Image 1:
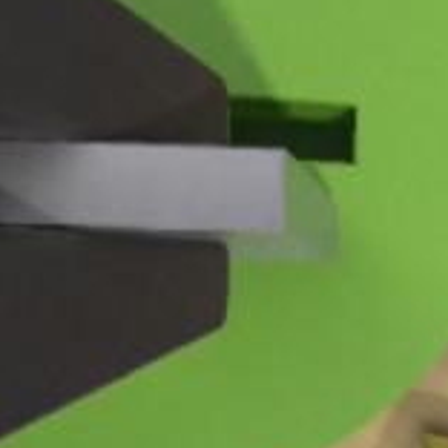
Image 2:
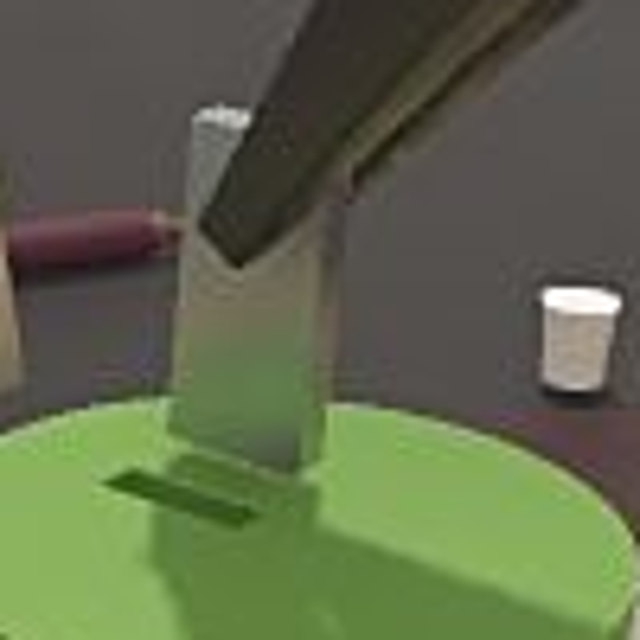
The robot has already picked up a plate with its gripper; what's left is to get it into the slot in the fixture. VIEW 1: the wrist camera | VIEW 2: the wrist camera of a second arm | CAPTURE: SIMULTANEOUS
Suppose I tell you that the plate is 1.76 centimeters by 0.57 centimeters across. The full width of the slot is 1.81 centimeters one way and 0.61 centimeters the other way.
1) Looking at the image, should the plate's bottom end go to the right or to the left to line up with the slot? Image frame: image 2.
Left

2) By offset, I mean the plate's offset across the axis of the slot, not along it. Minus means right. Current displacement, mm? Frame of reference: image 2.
-6.5 mm

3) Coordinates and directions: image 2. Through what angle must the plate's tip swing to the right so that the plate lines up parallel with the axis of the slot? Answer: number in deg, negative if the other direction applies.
+1

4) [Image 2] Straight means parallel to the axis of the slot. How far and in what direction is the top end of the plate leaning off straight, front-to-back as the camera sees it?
2° toward the camera

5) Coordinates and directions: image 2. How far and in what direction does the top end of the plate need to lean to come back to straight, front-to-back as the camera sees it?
2° away from the camera

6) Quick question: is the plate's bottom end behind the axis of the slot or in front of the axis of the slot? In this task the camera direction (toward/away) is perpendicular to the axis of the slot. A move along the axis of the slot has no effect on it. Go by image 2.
Behind
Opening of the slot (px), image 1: (261, 128)
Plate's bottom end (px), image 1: (244, 231)
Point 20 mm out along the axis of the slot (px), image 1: (232, 93)
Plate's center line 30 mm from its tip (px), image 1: (170, 200)
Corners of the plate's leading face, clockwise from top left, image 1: (145, 201), (338, 205), (338, 260), (145, 258)
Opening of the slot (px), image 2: (183, 496)
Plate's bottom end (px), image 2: (243, 448)
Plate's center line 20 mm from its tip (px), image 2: (258, 288)
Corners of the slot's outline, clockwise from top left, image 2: (101, 483), (132, 466), (266, 509), (237, 527)
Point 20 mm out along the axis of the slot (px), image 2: (193, 330)
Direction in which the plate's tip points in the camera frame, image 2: [-0.08, 0.97, 0.23]
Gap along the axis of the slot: 2.5 mm
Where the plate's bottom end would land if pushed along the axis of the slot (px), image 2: (242, 468)
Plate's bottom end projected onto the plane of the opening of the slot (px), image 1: (247, 233)

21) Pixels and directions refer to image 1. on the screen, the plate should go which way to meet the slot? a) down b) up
b

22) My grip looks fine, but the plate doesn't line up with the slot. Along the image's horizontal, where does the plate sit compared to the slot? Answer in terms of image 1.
To the left of it.

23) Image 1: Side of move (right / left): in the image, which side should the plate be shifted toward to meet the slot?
Right
